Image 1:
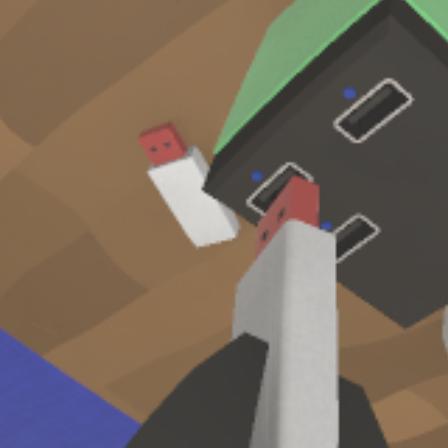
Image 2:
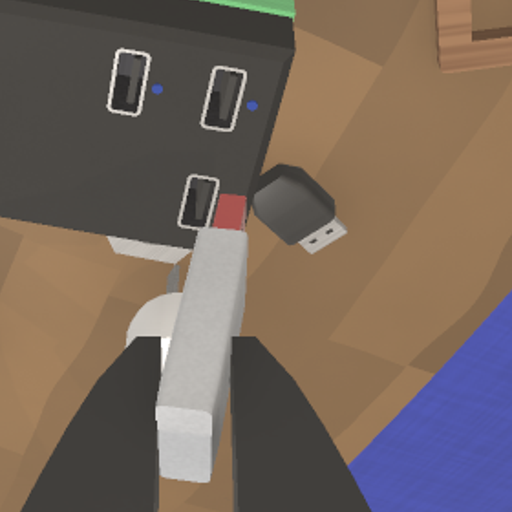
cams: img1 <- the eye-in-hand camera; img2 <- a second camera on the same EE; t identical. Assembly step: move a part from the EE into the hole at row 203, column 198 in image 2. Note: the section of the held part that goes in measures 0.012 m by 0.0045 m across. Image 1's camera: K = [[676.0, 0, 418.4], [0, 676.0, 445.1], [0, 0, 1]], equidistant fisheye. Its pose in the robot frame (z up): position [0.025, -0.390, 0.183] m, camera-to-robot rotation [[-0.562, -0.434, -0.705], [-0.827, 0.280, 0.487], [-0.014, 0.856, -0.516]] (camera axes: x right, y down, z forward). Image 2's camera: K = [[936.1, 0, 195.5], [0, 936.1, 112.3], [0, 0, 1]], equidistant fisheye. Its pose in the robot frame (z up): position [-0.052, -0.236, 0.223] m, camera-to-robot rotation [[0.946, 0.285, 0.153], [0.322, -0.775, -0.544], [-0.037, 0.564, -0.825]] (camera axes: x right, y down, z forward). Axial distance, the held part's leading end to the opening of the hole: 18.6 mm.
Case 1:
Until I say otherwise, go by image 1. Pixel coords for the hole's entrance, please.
(372, 111)
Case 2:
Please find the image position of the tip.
(287, 204)
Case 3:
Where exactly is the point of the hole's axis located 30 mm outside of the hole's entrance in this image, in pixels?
(358, 222)
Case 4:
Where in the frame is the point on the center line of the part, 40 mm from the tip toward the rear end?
(277, 434)
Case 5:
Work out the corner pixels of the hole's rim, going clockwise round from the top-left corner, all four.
(336, 124), (388, 80), (409, 99), (357, 140)
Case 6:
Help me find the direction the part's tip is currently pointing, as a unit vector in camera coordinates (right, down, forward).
[-0.07, -0.90, 0.43]
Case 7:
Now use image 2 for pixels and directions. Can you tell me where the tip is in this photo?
(232, 221)
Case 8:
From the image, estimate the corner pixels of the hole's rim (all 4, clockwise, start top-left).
(191, 176), (217, 180), (204, 228), (180, 224)
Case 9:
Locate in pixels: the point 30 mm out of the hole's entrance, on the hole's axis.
(192, 314)
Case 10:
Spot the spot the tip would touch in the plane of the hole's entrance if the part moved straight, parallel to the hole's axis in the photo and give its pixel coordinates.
(233, 156)
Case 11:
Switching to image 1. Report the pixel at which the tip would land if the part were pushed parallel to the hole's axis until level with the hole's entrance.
(303, 139)
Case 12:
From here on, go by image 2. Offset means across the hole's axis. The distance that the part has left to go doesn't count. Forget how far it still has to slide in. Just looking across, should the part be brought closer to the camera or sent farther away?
farther away
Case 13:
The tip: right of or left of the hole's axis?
Right
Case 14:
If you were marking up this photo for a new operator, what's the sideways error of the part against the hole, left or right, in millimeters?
Right, 6.4 mm
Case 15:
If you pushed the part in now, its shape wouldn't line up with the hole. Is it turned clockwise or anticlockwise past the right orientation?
It's turned anticlockwise past it.
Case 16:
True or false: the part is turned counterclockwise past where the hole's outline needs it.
True
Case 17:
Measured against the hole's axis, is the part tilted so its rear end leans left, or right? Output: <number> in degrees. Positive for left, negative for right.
7
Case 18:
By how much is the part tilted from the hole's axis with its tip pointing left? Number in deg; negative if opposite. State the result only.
-7
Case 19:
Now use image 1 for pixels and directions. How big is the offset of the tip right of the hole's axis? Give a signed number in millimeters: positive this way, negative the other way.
-10.6
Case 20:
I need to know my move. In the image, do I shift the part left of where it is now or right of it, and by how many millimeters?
Right of it, 10.6 mm
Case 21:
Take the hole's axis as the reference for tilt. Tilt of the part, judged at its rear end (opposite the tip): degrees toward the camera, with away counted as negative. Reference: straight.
-4°
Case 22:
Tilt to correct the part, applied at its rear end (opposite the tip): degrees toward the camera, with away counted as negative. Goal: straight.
4°
